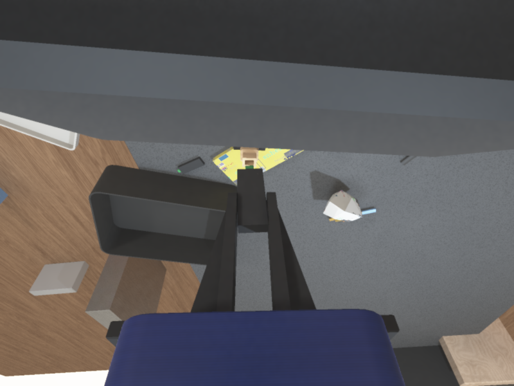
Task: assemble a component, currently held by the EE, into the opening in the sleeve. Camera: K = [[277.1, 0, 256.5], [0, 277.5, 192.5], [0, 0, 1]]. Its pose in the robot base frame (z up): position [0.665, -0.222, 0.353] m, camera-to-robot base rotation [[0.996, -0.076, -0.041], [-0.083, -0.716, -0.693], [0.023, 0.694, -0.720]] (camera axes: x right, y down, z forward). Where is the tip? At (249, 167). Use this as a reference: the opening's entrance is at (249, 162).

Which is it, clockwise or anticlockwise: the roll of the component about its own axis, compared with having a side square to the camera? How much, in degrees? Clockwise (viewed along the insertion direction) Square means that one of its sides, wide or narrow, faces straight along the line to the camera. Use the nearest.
Unclear from this view: somewhere between 18° clockwise and 18° anticlockwise. I'd look again from closer, or from another side.
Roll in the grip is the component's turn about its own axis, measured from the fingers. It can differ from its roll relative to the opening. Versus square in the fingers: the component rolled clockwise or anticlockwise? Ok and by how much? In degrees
Hard to tell from this view: somewhere between 6° clockwise and 31° anticlockwise. I'd look again from closer, or from another side.
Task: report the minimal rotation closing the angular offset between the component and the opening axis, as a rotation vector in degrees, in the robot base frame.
[-1, -2, 0]
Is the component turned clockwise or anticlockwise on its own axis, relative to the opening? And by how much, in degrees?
Unclear from this view: somewhere between 15° clockwise and 22° anticlockwise. I'd look again from closer, or from another side.
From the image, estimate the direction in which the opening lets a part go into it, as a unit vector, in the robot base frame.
[0.00, 0.01, -1.00]
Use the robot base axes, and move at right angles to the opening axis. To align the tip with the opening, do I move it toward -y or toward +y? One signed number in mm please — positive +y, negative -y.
-2
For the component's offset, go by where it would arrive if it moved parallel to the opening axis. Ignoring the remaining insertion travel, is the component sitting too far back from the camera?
No.
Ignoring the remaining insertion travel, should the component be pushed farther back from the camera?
Yes.
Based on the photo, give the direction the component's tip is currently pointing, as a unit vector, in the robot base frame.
[-0.04, 0.02, -1.00]
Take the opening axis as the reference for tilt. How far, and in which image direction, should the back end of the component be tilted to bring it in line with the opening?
2° to the left
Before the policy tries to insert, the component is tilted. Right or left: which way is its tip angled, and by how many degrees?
Left, 2 degrees
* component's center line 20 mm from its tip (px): (250, 190)
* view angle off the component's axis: 40°
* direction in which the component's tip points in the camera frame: [-0.06, -0.71, 0.70]
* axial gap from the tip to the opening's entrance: 7 mm
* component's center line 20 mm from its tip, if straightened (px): (249, 189)
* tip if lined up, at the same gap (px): (249, 169)
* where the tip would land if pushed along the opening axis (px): (249, 160)
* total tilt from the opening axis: 2°
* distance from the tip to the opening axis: 2 mm
